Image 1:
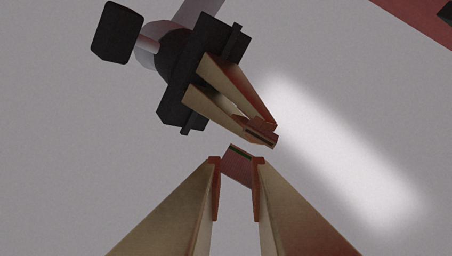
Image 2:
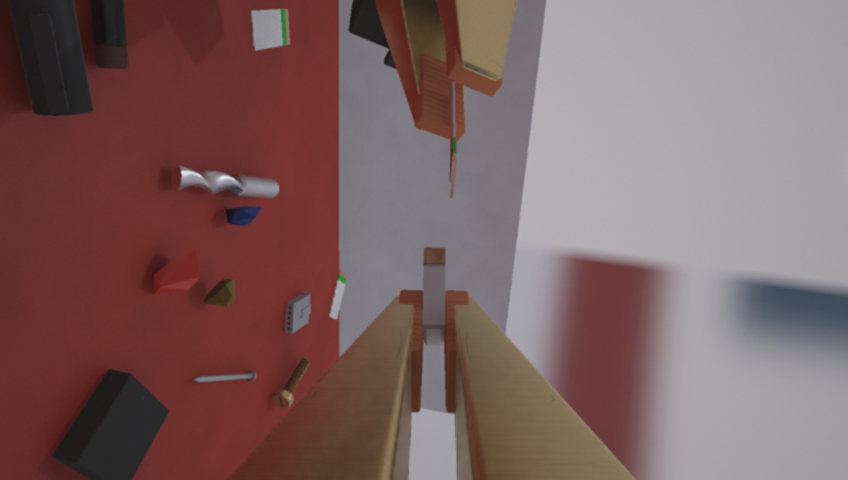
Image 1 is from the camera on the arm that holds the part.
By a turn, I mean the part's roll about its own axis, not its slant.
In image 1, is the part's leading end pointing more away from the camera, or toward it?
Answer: away
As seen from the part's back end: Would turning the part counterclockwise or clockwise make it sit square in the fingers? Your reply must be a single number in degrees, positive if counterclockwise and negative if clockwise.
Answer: 27
